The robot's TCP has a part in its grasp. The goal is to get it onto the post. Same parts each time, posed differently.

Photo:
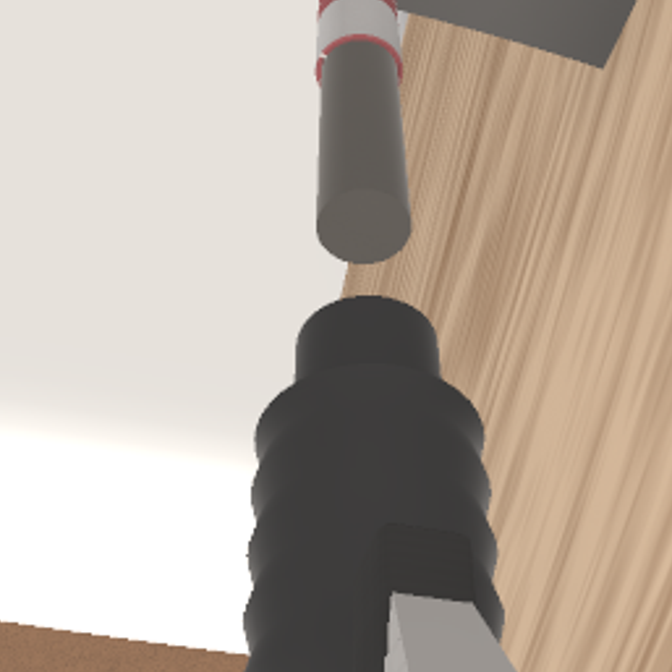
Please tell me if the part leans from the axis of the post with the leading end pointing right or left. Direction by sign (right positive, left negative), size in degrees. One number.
0
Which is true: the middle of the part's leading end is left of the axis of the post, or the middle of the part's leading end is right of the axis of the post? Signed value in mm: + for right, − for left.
0
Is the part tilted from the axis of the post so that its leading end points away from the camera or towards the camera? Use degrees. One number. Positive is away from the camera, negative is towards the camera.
0
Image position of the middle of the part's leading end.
[367, 347]
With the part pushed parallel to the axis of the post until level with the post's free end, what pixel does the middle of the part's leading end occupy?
[363, 227]
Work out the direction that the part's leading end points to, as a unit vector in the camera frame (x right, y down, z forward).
[0.00, -0.83, 0.56]

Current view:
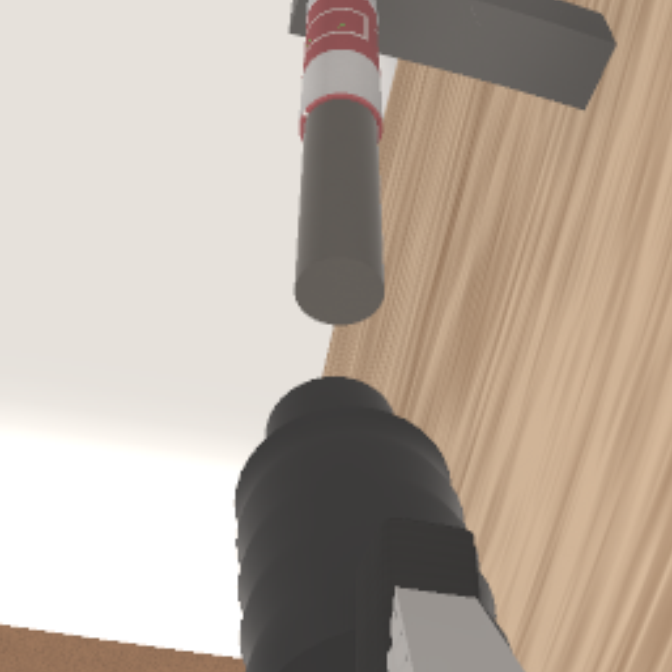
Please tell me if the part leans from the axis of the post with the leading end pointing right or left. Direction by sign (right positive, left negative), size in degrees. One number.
-6
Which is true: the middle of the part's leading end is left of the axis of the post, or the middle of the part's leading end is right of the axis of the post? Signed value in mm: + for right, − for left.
-1
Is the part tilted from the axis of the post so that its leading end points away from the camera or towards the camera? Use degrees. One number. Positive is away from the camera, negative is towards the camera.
18
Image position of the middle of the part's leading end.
[331, 434]
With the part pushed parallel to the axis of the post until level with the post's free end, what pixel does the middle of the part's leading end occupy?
[332, 301]
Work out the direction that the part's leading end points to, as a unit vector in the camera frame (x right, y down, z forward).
[-0.11, -0.61, 0.79]
